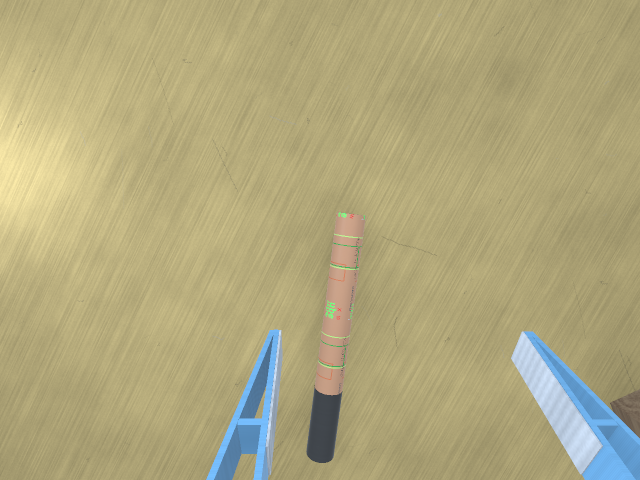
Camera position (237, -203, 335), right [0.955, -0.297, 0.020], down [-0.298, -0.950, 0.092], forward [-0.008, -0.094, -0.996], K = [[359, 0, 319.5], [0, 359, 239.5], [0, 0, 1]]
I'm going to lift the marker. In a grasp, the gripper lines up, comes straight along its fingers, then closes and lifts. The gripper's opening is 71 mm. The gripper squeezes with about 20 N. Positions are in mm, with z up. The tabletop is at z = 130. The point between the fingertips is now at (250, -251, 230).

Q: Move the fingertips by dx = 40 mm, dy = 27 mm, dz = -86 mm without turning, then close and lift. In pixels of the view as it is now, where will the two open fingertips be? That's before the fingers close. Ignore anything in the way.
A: (352, 213) and (484, 215)

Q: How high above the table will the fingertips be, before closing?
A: 14 mm

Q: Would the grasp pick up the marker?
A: No.

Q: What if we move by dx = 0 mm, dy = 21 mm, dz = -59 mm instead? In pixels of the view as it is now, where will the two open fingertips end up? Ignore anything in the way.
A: (278, 252) and (432, 253)

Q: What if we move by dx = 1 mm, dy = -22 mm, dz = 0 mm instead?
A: (308, 410) and (537, 410)

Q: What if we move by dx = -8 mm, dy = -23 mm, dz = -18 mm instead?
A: (283, 390) and (481, 391)

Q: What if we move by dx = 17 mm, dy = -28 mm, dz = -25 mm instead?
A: (352, 372) and (538, 373)

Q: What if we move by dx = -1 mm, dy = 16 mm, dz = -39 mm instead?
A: (276, 270) and (451, 271)

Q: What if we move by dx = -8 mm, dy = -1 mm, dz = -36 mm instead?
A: (271, 317) and (447, 319)

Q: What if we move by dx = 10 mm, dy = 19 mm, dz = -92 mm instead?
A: (302, 242) and (431, 243)

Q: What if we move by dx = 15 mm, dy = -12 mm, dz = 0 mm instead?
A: (341, 366) and (572, 368)
